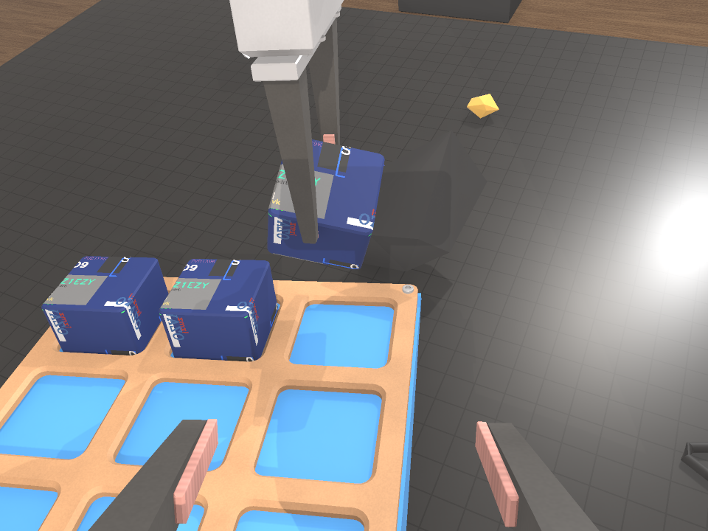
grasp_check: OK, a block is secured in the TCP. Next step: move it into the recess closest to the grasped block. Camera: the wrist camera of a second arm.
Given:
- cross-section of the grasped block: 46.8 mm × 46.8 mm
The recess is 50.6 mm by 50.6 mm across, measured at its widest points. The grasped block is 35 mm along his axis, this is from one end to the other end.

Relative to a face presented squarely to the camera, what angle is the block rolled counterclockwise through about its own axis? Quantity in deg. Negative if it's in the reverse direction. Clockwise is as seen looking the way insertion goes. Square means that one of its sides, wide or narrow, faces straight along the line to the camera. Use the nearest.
-2

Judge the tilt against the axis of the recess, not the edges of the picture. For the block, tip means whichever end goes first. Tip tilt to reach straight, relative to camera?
27° toward the camera.

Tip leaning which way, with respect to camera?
Away from the camera.

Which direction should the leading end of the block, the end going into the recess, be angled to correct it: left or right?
right

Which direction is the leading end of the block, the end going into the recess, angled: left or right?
left

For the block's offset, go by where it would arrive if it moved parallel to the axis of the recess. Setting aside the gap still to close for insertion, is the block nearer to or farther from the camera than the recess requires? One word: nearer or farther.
farther
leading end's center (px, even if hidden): (321, 223)
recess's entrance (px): (342, 328)
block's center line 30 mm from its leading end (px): (327, 188)
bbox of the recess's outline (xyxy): [285, 297, 395, 366]
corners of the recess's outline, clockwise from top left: (306, 297), (395, 300), (385, 366), (285, 360)
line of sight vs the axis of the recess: 48 deg
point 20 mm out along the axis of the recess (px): (339, 299)
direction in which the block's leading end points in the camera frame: [-0.13, 0.48, 0.87]

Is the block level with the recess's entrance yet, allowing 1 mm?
no
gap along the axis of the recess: 5.39 cm
